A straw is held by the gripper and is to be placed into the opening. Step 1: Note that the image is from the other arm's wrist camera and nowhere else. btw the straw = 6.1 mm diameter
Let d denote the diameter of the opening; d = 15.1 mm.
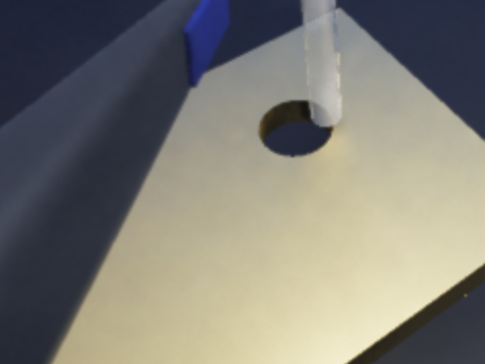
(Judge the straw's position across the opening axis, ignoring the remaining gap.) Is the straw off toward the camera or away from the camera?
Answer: away from the camera
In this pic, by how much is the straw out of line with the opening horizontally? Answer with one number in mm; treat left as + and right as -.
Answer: -6.2 mm
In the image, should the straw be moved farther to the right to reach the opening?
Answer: No
